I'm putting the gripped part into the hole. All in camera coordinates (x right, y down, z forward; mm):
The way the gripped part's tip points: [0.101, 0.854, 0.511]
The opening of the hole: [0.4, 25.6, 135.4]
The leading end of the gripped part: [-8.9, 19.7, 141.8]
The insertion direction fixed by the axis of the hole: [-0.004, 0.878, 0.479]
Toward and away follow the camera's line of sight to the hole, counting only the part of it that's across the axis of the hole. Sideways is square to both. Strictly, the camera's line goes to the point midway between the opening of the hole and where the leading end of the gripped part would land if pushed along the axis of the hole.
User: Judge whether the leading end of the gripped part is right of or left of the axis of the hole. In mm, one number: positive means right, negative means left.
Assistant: -9.0
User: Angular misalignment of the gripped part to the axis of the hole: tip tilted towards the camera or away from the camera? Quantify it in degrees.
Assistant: 2 deg away
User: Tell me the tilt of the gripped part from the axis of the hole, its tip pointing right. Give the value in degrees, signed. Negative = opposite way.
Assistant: +6
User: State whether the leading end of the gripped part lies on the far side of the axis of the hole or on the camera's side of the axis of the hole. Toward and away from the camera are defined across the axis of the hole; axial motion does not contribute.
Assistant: far side
